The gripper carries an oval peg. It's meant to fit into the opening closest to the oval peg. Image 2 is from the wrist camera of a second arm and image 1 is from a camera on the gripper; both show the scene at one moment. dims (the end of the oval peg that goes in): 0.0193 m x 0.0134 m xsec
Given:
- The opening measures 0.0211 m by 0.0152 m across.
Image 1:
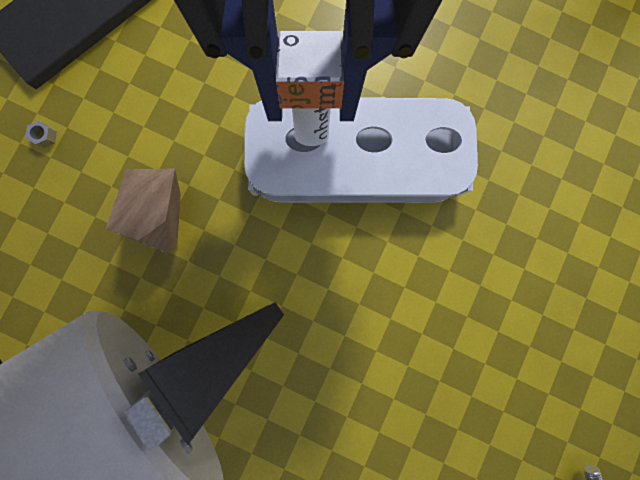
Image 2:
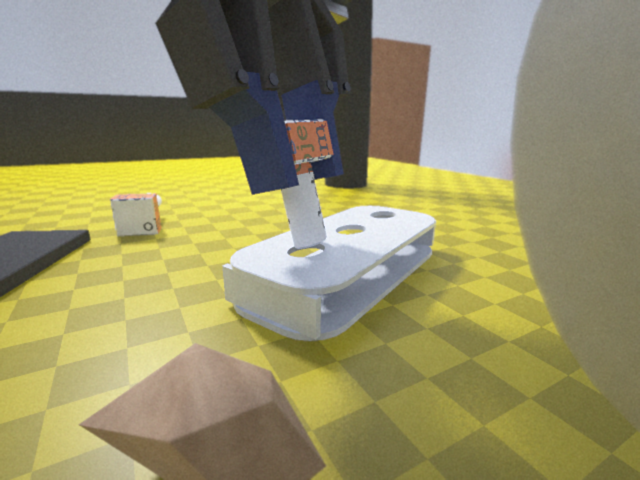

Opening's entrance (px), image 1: (303, 138)
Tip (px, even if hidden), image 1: (311, 137)
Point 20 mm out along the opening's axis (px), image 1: (303, 123)
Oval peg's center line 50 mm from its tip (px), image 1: (310, 61)
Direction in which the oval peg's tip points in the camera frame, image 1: [0.00, 0.34, 0.94]
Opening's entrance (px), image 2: (306, 249)
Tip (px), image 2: (311, 243)
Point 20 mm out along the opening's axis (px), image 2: (306, 207)
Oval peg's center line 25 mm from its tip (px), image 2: (299, 191)
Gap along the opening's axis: 1.7 mm
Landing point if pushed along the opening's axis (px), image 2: (311, 246)
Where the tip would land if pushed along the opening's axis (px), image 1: (311, 138)
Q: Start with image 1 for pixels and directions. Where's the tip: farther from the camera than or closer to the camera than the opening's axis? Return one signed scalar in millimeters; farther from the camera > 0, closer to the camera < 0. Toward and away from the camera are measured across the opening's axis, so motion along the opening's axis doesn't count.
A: 0.5
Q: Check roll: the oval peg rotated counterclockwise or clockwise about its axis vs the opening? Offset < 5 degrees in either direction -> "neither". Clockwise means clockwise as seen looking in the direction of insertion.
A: neither
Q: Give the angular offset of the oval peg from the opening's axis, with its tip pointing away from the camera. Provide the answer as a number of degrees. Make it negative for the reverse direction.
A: -15
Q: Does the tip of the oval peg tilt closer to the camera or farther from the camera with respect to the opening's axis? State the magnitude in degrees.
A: Closer, 15 degrees
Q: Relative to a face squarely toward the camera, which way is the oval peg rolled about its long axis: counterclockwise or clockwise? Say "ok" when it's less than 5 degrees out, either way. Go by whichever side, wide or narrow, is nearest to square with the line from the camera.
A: ok
